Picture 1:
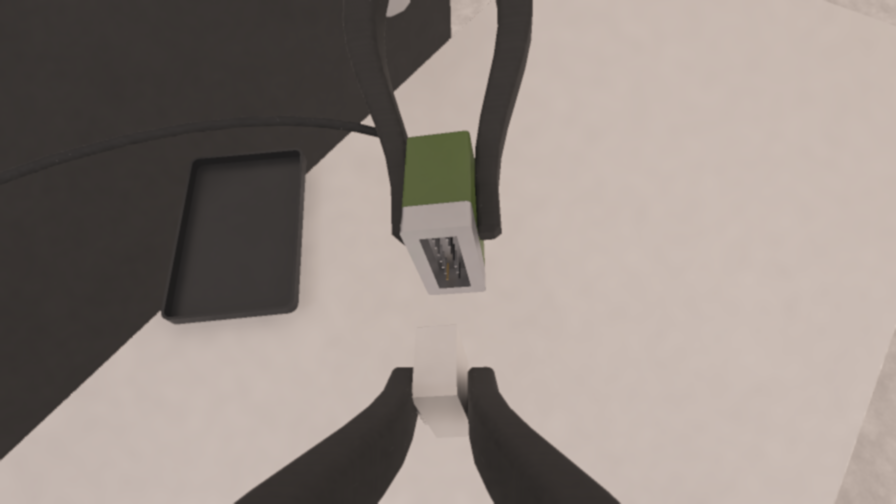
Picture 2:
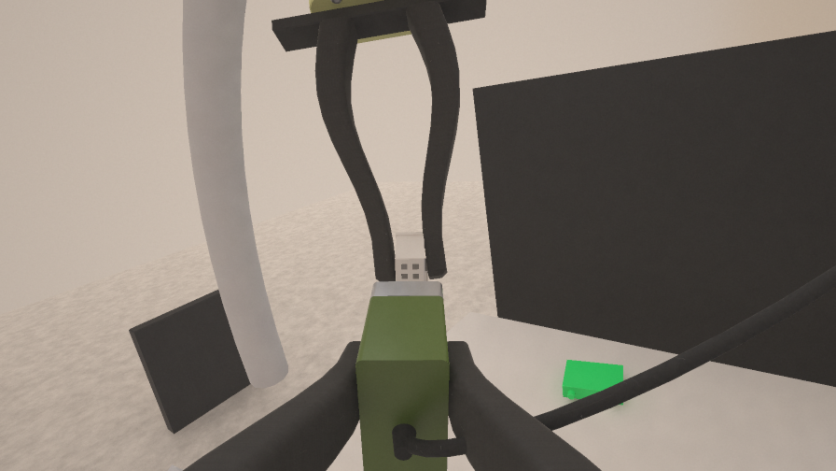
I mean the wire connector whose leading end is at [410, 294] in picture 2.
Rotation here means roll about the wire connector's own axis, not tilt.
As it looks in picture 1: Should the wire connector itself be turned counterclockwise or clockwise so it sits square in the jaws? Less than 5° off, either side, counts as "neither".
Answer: clockwise

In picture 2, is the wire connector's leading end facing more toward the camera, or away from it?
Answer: toward

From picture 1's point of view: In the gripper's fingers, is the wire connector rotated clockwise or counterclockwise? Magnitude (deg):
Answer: counterclockwise, 8°

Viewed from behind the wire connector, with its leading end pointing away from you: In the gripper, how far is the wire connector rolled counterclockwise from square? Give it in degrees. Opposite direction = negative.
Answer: +8
